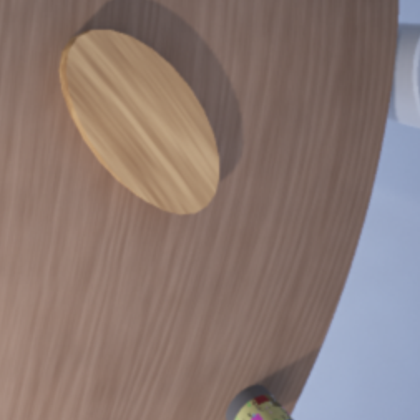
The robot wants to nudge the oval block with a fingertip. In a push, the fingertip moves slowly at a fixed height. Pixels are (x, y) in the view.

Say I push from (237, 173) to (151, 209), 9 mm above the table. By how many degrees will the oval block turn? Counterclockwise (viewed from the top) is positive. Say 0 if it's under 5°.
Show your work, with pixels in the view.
In the view, it goes mostly left.
The center of mass is at (145, 124).
The push's line passes below the center of mass.
Pushing left, below the center of mass, turns it clockwise.
Answer: -32
